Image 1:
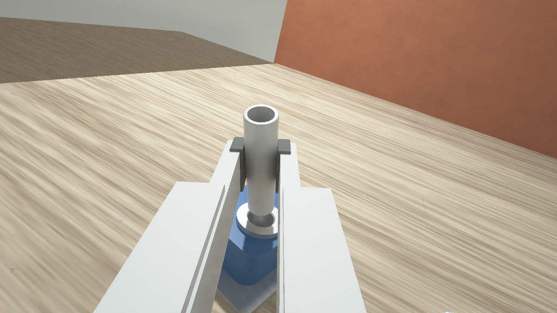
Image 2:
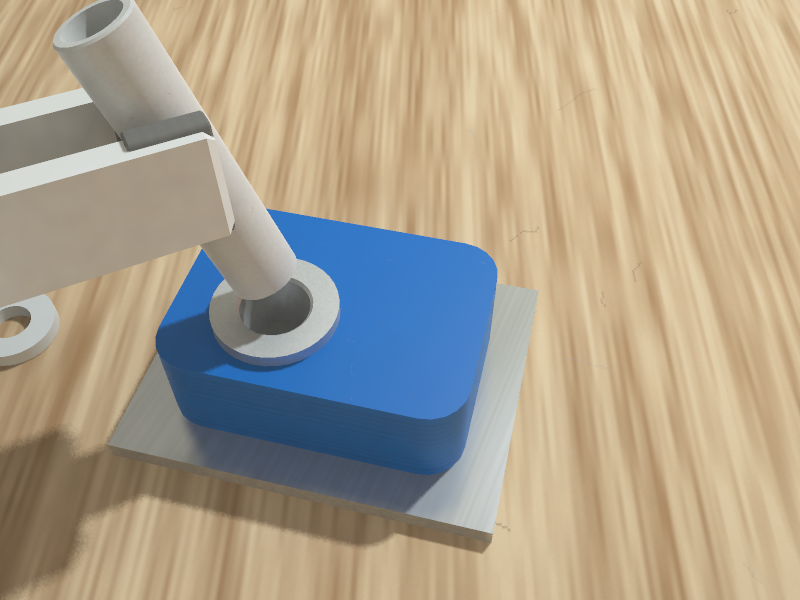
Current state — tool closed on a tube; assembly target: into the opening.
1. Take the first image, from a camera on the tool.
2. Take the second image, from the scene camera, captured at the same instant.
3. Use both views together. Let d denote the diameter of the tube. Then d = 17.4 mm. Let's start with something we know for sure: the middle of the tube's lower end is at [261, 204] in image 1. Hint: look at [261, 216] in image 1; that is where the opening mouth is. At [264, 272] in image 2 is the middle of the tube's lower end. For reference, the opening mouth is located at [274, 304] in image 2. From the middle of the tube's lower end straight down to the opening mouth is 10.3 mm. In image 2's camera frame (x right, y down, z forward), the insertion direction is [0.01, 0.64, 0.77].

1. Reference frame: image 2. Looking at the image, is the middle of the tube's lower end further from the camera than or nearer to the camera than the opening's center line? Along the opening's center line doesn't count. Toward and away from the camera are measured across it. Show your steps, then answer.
Image 2: tip at [264, 272], opening at [274, 304]
Image 1: tip at [261, 204], opening at [261, 216]
Let g be the gap along the axis, d the offset away from image 2's camera, and s the offset to the right in image 2
s ≈ -0.9 mm
In image 2 it looks 8.2 mm out along the axis: 0.65 g + 0.76 d = 8.2
In image 1 it looks -2.1 mm across the axis (right is positive): -0.99 d + 0.1 s = -2.1
Solving: g = 10.2 mm, d = 2.0 mm
Answer: Further

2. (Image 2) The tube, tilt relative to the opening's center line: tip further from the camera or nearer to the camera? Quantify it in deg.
Nearer, 7°

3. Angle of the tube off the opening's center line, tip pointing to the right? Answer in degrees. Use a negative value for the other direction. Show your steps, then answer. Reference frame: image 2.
Tip at [264, 272]
50 mm back along its center line: [155, 113]
If it were straight, that would be at [232, 107]
The difference has a component of 78.3 px to the left
At about 5.02 px/mm, that's 78.3 / 5.02 = 15.6 mm
Its top leans asin(15.6 / 50) = 18° that way, so its tip points to the right
Answer: 18

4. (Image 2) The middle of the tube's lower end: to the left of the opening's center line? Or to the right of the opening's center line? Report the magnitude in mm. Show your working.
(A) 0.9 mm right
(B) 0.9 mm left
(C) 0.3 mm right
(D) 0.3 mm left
Tip at [264, 272], opening at [274, 304]
Gap along the axis ≈ 10.3 mm
Pushed straight in, it lands at [269, 299]
Its miss has a component of 3.7 px to the left
Scale that way ≈ 3.96 px/mm
Offset = 3.7 / 3.96 = 0.9 mm
Answer: B
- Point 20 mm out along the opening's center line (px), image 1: [267, 193]
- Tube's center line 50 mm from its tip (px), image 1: [261, 148]
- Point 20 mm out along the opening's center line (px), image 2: [264, 251]
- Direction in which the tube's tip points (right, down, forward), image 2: [0.34, 0.64, 0.69]
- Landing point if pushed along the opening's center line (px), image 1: [258, 216]
